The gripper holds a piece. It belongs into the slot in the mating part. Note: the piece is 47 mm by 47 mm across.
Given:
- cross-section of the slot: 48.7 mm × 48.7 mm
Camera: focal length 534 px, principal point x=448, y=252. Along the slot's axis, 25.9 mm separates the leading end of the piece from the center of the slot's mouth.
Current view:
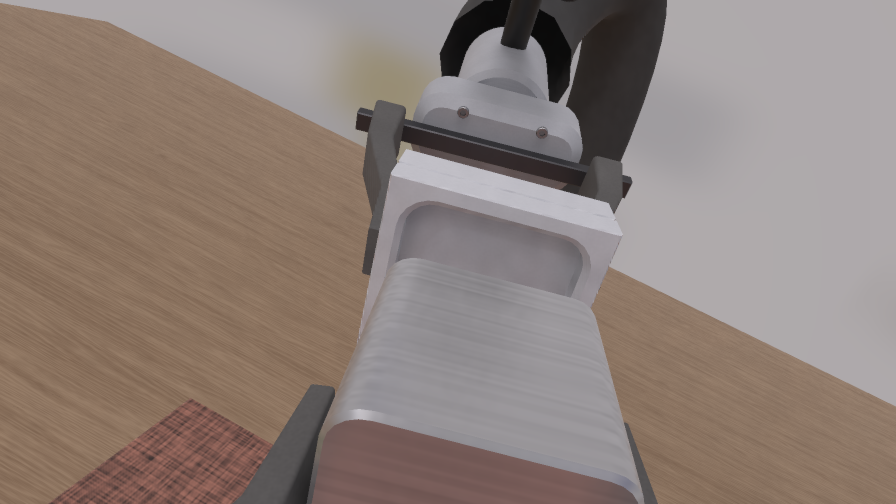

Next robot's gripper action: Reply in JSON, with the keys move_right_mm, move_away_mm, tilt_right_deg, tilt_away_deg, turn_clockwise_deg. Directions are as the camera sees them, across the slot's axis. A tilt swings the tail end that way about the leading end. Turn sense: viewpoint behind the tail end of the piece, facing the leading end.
{"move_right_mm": -0.2, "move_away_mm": 0.0, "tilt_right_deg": 0, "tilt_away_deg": 0, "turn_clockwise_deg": 0}
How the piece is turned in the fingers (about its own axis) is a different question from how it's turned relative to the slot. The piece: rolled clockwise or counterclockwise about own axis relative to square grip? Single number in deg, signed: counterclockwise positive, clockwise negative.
-10
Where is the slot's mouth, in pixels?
x=476, y=303
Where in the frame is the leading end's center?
x=470, y=361
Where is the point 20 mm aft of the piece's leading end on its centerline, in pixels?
x=464, y=424
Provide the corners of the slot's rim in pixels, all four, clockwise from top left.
x=408, y=200, x=592, y=249, x=534, y=391, x=375, y=349
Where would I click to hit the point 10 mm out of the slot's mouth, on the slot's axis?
x=473, y=323
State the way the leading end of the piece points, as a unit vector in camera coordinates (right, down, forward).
[0.10, -0.44, 0.89]
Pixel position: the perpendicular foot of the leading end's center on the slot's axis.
x=469, y=361
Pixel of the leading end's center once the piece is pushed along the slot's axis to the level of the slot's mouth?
x=476, y=303
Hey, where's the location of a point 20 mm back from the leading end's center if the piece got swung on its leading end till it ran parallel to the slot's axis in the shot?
x=464, y=424
